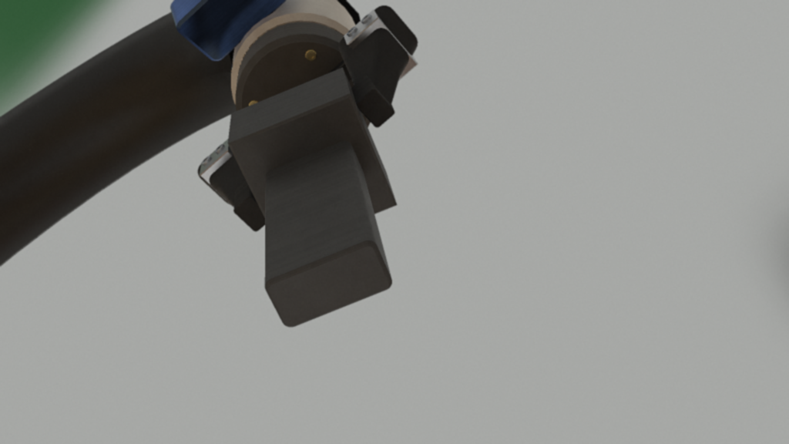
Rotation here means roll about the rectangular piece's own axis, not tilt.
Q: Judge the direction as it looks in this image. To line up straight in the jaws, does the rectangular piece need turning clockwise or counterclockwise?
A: Counterclockwise

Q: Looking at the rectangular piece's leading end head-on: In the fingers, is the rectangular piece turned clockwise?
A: Yes
